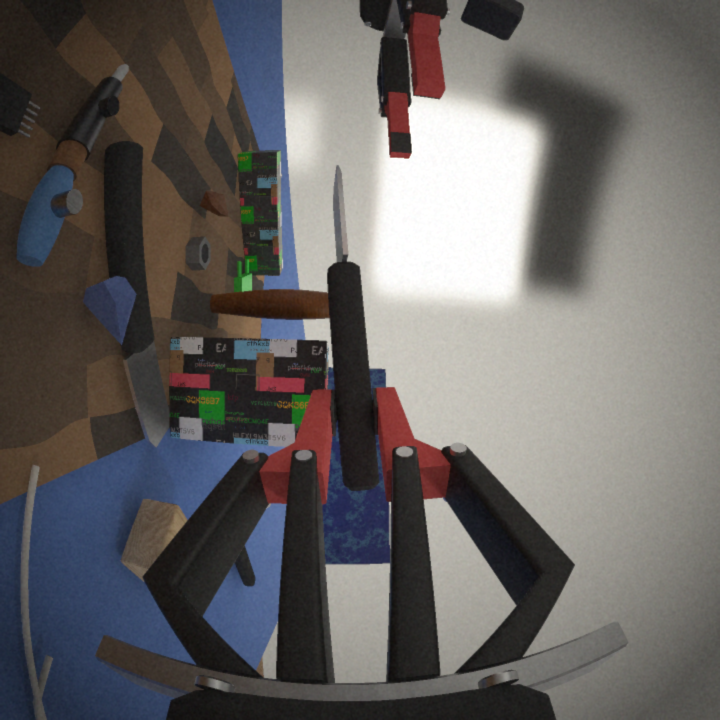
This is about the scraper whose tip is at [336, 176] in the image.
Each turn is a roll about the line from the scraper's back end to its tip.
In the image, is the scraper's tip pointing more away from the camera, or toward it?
away
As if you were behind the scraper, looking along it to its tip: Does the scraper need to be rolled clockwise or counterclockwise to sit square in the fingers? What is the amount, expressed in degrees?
counterclockwise, 8°
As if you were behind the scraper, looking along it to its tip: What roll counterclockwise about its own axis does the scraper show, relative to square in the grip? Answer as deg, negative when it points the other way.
-8
